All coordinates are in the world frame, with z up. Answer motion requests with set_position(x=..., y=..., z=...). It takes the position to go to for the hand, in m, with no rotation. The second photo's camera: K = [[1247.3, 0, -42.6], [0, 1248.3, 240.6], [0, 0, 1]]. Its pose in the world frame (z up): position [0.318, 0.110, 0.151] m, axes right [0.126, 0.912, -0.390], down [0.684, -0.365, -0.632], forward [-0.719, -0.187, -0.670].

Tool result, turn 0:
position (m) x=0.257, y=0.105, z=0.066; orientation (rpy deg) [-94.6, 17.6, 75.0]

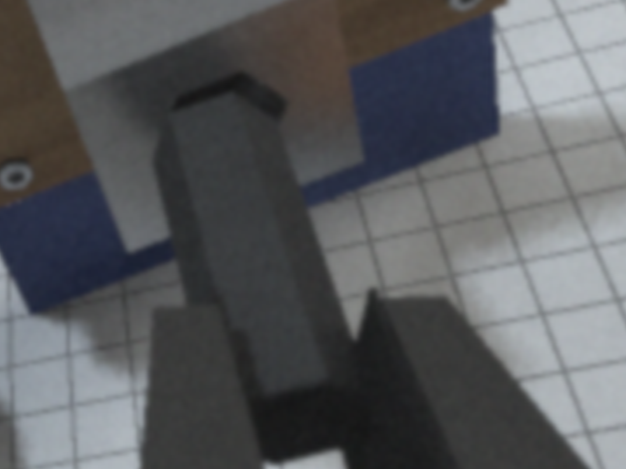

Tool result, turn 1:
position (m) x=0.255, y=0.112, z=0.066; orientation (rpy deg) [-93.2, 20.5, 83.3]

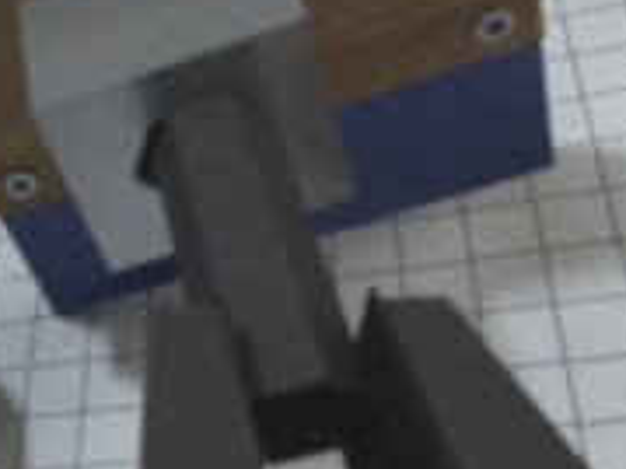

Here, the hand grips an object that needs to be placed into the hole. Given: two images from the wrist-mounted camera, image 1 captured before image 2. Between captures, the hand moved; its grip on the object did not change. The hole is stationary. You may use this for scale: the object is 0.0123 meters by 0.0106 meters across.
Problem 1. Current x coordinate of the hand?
0.255 m
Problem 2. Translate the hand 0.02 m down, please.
set_position(x=0.255, y=0.112, z=0.046)
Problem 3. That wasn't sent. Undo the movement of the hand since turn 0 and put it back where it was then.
set_position(x=0.257, y=0.105, z=0.066)
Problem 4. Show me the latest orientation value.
[-93.2, 20.5, 83.3]
